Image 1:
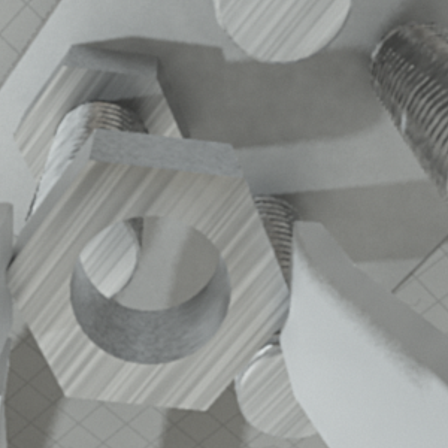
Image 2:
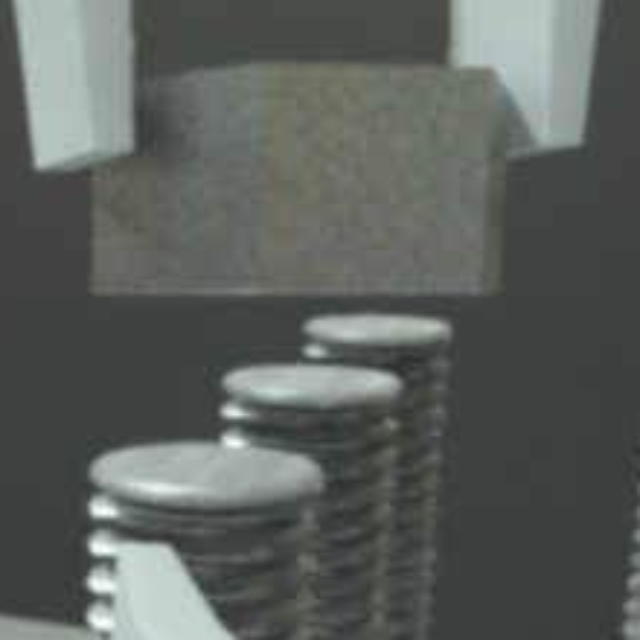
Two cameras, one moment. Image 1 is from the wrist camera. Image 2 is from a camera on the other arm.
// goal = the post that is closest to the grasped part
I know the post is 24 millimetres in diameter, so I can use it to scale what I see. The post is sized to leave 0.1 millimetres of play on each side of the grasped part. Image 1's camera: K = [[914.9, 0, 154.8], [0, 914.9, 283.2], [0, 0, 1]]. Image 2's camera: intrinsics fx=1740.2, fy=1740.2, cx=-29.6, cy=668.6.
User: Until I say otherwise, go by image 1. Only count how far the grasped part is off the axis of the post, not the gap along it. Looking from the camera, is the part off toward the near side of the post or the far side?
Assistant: Near side

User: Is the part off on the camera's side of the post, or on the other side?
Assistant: the camera's side

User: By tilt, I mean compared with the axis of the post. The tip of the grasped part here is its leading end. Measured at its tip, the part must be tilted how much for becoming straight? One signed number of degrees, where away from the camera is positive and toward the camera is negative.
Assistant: -6°

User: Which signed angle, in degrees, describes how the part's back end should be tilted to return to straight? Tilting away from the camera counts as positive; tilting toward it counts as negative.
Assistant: +6°

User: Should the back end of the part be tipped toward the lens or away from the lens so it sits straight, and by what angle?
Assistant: Away from the lens, 6°

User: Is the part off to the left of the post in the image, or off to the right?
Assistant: It's off to the right.

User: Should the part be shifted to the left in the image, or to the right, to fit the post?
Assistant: It should be shifted to the left.
